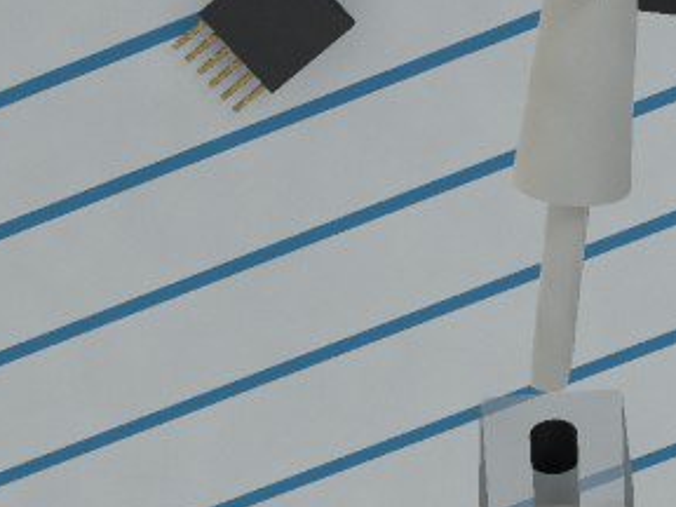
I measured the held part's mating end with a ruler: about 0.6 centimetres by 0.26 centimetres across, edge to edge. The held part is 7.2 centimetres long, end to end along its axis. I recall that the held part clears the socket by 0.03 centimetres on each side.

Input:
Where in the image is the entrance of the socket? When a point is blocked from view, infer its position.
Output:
[554, 446]
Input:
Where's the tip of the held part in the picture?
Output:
[550, 375]
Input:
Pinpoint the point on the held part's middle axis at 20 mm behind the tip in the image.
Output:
[581, 92]
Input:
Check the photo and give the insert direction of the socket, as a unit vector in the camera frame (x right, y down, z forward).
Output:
[0.00, 0.90, 0.43]
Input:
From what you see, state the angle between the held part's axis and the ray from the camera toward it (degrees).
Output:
67°
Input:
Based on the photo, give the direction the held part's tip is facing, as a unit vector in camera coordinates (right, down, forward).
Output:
[-0.13, 0.96, 0.26]
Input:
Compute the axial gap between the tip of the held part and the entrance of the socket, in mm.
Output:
5.7 mm
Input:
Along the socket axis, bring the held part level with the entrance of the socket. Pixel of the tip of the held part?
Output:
[554, 445]
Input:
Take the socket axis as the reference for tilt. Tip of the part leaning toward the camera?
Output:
Yes
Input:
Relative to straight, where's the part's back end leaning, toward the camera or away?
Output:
It's leaning away from the camera.
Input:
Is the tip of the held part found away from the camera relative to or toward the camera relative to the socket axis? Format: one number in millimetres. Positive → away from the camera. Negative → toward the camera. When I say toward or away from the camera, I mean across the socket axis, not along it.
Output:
0.1
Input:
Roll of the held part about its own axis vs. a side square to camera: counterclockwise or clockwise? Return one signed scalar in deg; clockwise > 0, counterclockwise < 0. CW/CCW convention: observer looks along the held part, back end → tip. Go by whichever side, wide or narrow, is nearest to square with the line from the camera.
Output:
3
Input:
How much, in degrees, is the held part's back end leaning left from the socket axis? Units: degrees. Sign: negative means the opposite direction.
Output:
-8
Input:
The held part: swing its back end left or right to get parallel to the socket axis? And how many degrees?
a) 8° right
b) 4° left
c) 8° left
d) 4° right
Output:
c
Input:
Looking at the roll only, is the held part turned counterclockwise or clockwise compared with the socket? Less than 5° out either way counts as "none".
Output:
clockwise
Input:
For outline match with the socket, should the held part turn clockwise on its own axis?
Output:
no
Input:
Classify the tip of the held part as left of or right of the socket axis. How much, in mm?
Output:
0.0 mm
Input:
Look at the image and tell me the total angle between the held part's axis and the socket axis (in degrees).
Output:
12°
